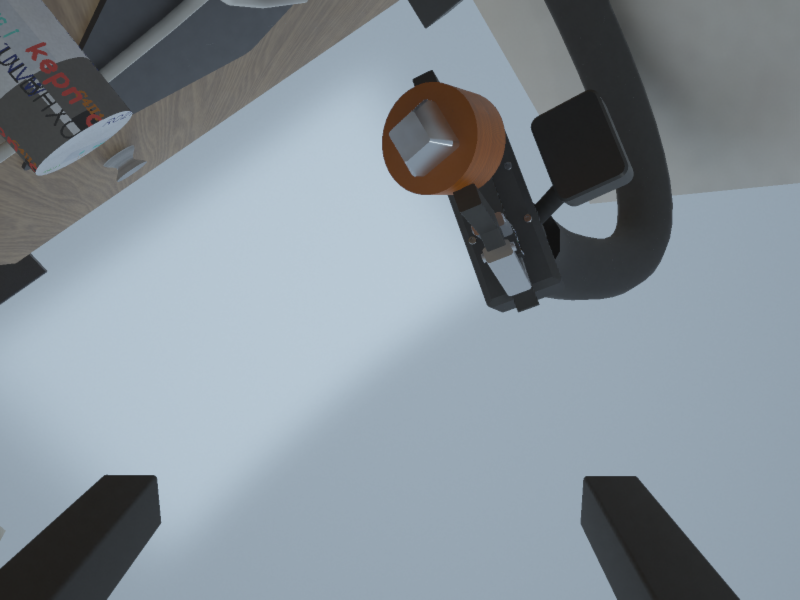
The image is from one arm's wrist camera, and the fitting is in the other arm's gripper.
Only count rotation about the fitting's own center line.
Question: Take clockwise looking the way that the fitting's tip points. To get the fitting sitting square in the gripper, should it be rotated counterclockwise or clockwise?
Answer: Counterclockwise

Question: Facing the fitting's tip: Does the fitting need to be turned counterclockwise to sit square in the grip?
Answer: No
